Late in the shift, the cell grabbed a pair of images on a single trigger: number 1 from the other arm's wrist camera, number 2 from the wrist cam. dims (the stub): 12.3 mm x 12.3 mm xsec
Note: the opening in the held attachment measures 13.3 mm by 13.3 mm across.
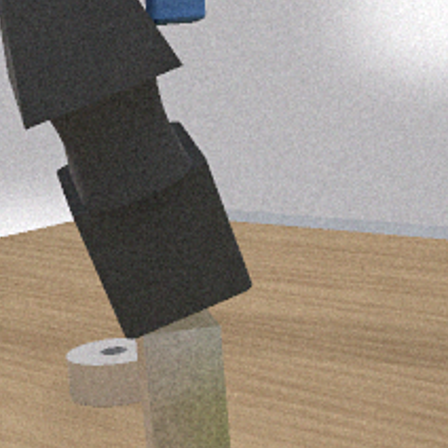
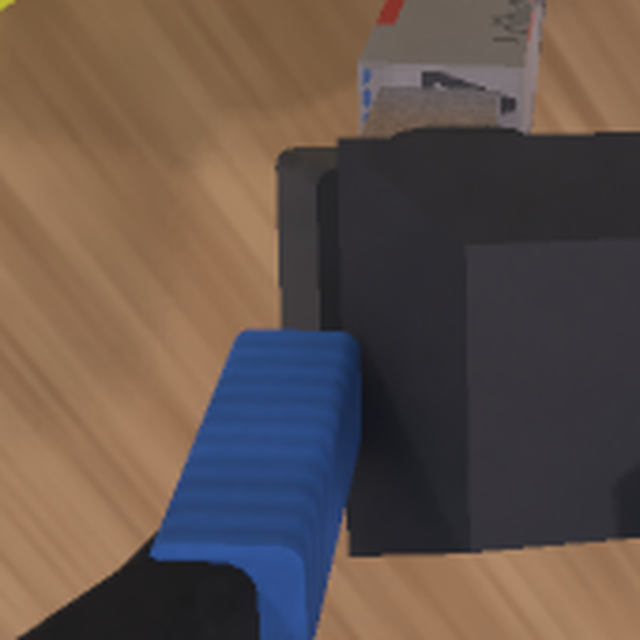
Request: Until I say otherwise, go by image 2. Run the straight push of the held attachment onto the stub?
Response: Not yet. Swing the held attachment's rear end 13° to the left and 18° away from the viewer, pivoting on its leading end. Shift the held attachment 0.6 mm to the right and 1.4 mm toward the viewer. Then guide it straight on.

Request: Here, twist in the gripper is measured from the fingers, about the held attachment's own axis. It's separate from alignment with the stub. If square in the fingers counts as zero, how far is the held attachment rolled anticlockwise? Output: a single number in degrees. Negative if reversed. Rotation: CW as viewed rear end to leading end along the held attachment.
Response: 2
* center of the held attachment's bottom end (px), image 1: [177, 286]
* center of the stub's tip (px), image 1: [175, 321]
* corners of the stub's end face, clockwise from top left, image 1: [133, 317], [206, 308], [220, 325], [143, 335]
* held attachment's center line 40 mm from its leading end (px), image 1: [87, 64]
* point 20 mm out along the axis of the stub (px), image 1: [164, 199]
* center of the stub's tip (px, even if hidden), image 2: [418, 233]
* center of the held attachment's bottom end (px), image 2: [401, 267]
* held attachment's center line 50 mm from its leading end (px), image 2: [562, 372]
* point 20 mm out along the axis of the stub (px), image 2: [395, 319]
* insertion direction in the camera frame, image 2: [-0.01, -0.39, 0.92]
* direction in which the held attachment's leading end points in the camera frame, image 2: [-0.30, -0.16, 0.94]
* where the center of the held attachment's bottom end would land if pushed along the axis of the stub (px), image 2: [407, 246]
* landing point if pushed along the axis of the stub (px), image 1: [180, 318]

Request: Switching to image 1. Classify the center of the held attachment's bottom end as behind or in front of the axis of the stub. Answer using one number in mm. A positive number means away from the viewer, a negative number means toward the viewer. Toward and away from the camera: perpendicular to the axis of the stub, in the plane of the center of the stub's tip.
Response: 1.4

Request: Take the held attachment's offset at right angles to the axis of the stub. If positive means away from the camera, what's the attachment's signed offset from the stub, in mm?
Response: +1.4 mm
